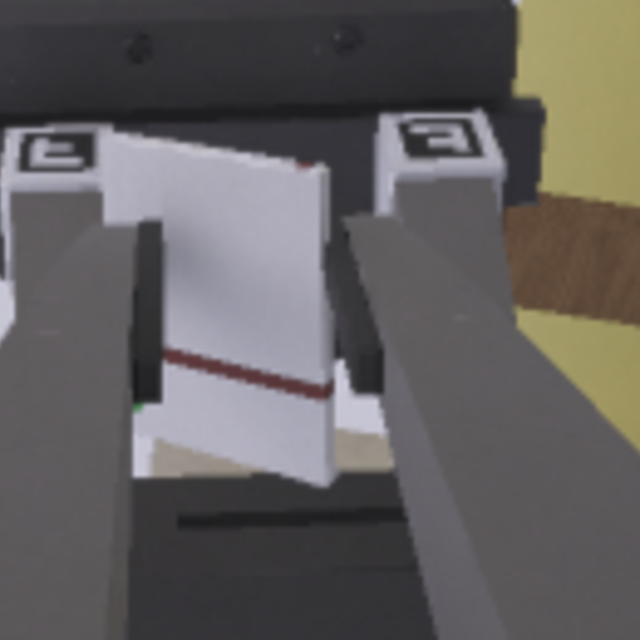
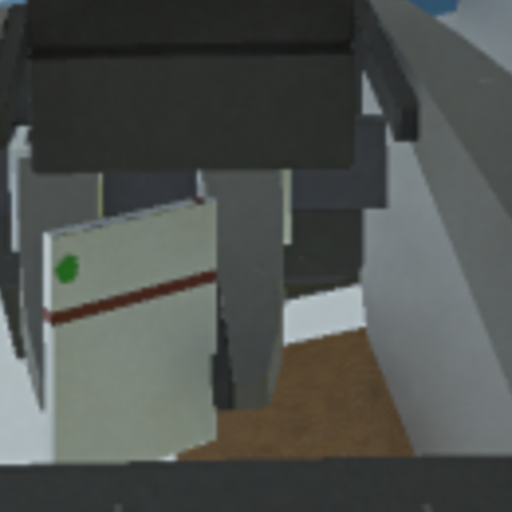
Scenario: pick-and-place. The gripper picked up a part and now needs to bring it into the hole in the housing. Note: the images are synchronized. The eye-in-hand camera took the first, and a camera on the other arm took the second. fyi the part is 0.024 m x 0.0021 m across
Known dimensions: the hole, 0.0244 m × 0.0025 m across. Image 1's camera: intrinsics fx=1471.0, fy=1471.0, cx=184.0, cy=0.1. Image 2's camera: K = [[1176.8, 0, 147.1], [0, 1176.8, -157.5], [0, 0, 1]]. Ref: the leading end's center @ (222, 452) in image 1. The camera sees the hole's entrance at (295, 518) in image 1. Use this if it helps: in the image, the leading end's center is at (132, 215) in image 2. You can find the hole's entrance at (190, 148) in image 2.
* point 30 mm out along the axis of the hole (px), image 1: (292, 254)
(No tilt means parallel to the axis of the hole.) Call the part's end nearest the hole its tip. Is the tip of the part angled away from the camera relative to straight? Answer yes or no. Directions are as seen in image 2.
yes
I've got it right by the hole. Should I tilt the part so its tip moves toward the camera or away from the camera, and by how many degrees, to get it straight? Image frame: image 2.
Tip toward the camera, 3.3°
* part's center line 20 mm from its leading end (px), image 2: (133, 371)
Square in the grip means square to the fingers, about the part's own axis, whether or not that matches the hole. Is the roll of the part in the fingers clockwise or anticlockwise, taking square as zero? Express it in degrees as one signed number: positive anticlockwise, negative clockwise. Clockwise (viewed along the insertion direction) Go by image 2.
-31.9
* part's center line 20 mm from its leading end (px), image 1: (214, 267)
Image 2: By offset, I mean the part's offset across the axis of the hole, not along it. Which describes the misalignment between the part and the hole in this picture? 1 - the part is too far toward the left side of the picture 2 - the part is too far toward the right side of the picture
1
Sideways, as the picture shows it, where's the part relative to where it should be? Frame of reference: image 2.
Too far left
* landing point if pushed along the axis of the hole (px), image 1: (224, 527)
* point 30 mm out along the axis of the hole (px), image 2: (193, 379)
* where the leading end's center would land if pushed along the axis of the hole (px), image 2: (131, 146)
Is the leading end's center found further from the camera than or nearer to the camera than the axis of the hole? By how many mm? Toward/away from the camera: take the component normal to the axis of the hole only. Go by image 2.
1.0 mm further
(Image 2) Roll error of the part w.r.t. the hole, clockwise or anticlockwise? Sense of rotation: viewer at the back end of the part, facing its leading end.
clockwise
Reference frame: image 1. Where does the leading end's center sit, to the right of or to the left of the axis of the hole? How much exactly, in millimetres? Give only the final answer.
7.2 mm left
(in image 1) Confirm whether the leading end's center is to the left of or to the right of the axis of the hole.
left
